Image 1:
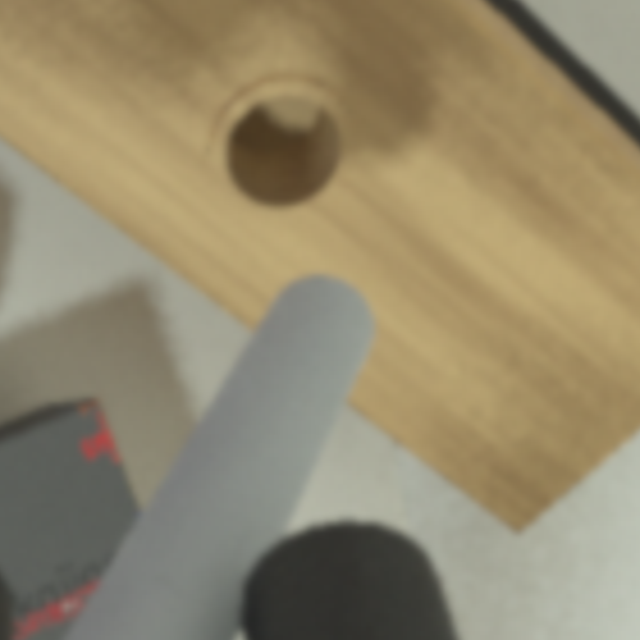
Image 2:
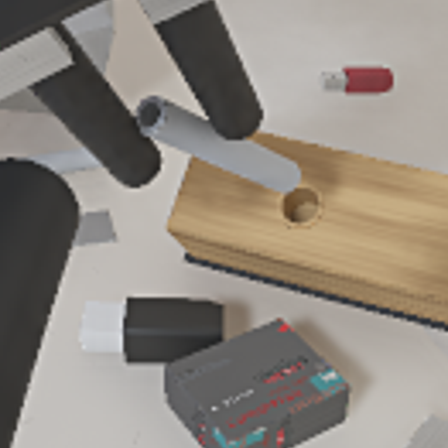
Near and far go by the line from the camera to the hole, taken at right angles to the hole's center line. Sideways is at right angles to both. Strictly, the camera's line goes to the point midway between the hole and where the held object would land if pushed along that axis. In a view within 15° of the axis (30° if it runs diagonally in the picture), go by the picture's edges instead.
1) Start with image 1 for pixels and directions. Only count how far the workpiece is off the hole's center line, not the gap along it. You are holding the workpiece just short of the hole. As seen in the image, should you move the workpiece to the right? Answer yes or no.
Yes

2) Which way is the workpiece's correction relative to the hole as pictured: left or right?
Right

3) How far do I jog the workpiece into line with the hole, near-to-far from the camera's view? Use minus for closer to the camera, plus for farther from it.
-3 mm

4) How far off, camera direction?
3 mm too far from the camera.

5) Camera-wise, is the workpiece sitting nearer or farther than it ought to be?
farther

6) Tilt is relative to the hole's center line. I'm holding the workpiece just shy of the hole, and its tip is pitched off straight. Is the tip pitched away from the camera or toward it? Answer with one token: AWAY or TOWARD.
AWAY

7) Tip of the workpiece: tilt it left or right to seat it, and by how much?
Left by 18°

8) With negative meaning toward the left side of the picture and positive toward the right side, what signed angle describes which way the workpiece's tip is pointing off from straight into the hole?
+18°
